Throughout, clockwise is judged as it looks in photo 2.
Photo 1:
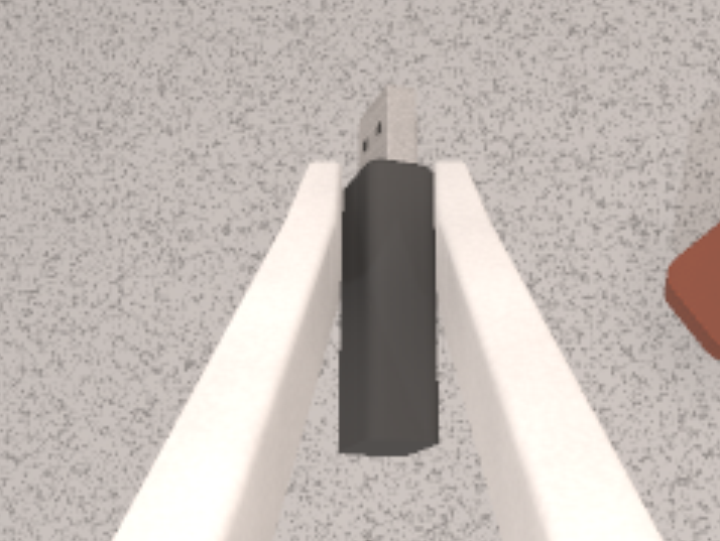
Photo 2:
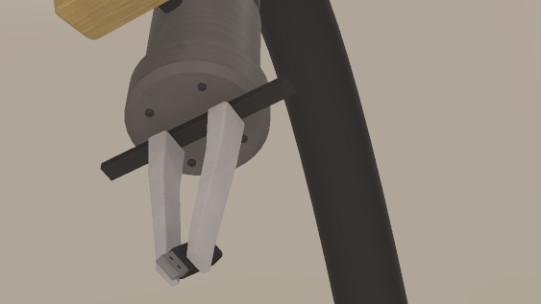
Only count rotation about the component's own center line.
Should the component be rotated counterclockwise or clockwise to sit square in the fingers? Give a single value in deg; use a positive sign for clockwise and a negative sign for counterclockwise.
21
